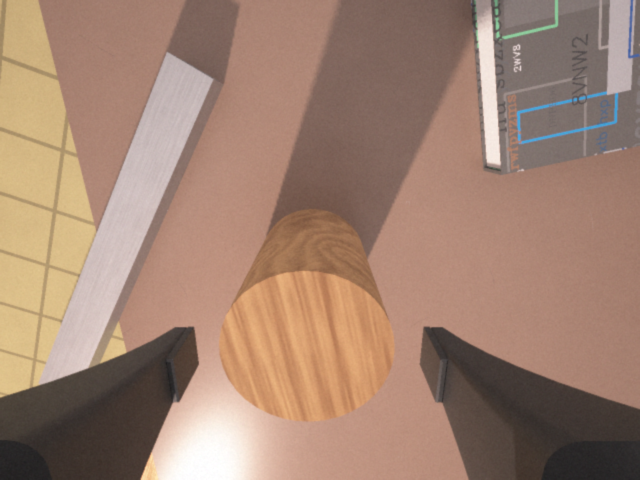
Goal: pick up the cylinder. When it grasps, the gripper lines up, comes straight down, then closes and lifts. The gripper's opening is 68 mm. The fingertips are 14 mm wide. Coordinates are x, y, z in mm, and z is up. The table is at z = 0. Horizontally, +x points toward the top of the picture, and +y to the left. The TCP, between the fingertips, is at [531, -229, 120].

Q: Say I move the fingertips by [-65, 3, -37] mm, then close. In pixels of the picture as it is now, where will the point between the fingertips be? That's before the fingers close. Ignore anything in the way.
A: [307, 418]

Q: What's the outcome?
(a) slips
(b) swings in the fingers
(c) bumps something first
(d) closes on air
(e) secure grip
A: d
